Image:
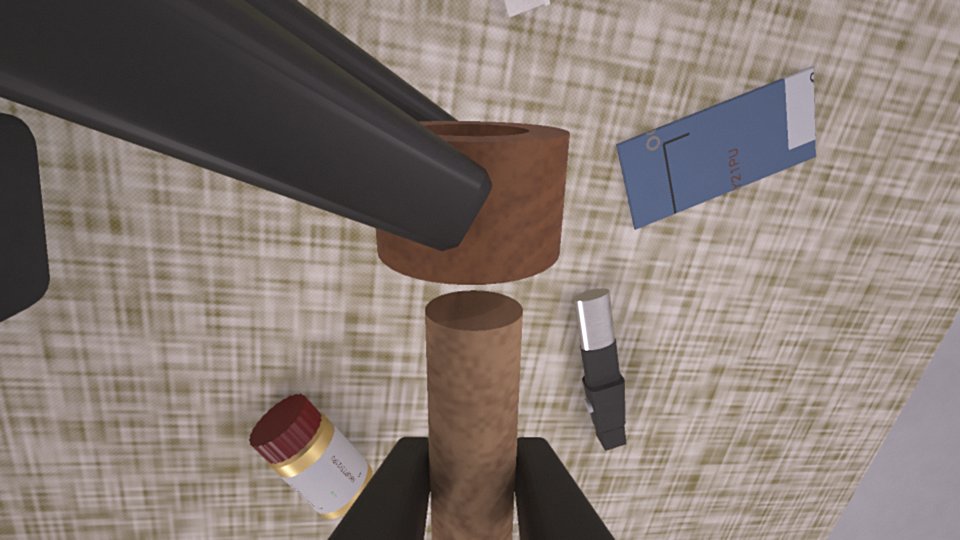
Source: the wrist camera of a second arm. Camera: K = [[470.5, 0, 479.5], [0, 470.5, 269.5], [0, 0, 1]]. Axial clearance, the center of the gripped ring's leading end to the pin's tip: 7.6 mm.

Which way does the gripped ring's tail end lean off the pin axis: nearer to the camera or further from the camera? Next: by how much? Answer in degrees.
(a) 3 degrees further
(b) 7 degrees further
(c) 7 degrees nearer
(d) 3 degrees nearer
d
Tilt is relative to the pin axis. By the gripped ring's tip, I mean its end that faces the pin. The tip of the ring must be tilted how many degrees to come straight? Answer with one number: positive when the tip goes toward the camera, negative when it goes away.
+3°
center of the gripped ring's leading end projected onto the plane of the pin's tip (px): [468, 299]
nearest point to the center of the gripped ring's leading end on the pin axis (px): [474, 256]
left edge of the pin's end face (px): [425, 308]
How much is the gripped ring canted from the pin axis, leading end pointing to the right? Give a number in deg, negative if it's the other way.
0
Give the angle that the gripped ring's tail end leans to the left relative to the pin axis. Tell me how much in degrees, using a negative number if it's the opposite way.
0
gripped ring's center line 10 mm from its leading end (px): [469, 179]
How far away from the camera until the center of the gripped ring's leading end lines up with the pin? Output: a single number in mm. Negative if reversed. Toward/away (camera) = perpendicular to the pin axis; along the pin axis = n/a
-3.4
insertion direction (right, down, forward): [-0.01, 0.94, 0.33]
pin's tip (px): [474, 308]
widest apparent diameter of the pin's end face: 98 px
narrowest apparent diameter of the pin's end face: 40 px
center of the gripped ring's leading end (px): [468, 249]
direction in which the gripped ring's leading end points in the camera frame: [-0.02, 0.93, 0.38]
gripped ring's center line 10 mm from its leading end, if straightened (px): [469, 178]
